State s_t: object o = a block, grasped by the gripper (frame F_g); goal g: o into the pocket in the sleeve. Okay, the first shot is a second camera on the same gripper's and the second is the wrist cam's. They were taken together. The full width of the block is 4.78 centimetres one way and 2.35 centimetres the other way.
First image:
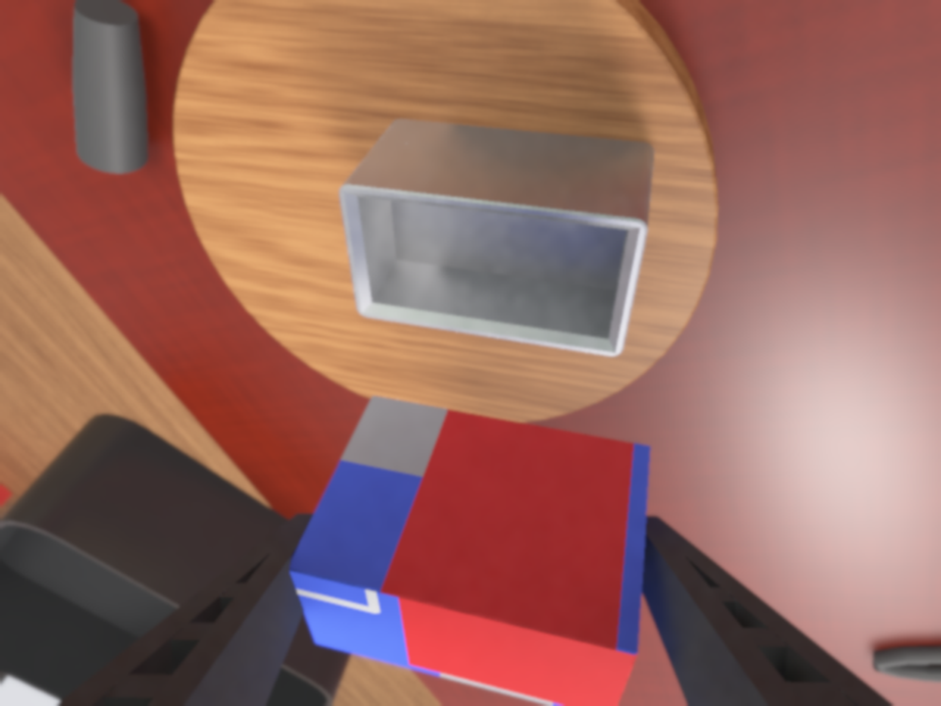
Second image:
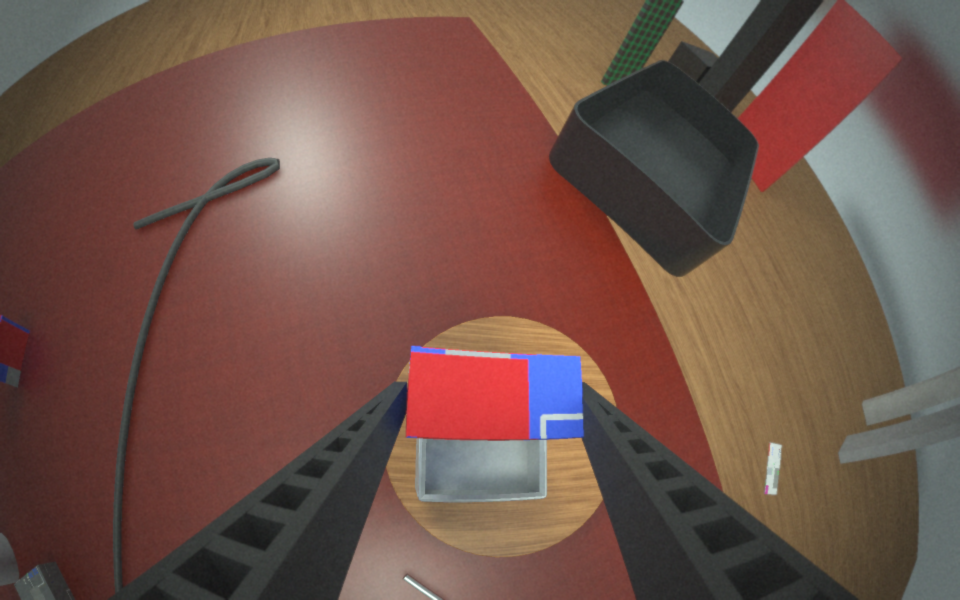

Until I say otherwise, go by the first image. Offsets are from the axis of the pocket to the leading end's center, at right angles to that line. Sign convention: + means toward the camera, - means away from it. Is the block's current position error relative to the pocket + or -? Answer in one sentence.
The error is -.

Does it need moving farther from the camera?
No.
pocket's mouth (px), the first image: [484, 275]
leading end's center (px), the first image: [504, 461]
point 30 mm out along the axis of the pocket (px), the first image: [440, 386]
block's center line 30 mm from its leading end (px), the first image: [462, 617]
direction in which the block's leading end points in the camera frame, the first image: [0.25, -0.66, 0.71]
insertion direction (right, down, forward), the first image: [0.25, -0.66, 0.71]
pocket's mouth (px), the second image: [485, 466]
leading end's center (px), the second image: [475, 407]
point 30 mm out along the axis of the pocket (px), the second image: [505, 472]
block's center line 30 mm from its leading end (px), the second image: [496, 397]
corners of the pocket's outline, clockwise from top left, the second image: [426, 435], [540, 437], [541, 492], [425, 494]
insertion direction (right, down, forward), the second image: [-0.22, 0.38, 0.90]
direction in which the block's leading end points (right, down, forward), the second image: [-0.22, 0.38, 0.90]
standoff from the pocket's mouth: 24.4 mm
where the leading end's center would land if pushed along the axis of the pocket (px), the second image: [463, 412]
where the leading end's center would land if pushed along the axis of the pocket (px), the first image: [528, 370]
